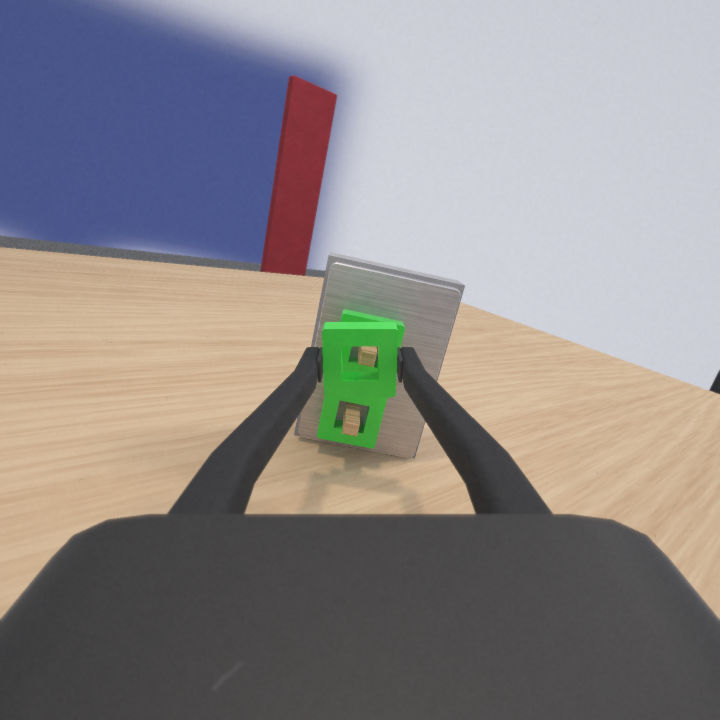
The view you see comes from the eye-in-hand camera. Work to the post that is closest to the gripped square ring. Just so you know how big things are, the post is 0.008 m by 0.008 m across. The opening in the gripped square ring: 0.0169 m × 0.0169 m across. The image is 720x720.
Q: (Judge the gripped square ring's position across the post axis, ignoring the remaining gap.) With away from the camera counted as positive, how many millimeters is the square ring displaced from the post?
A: -4 mm
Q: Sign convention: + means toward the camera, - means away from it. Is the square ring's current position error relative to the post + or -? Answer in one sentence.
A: The error is +.
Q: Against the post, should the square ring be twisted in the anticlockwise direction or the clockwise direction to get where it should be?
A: clockwise
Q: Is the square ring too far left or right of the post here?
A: left
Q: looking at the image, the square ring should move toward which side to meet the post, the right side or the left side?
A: the right side
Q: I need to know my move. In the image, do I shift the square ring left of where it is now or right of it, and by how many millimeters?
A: Right of it, 4 mm
